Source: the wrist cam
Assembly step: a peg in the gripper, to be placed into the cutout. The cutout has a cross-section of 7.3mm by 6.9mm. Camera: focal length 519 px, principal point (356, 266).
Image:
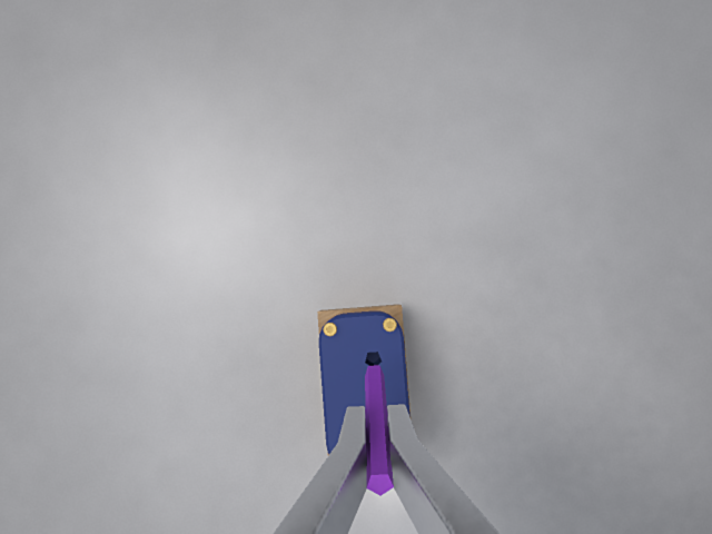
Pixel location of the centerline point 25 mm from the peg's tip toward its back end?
(376, 413)
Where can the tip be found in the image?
(374, 373)
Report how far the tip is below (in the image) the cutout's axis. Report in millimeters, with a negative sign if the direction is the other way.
0
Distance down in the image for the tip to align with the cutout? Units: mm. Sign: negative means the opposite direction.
0
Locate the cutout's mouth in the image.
(373, 359)
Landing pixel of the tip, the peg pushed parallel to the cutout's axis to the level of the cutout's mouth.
(373, 359)
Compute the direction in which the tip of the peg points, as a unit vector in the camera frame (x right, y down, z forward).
[0.01, -0.30, 0.95]
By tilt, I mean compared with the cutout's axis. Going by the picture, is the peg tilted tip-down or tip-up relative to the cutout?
tip-up
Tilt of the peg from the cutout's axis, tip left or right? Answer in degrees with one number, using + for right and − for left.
-0.7
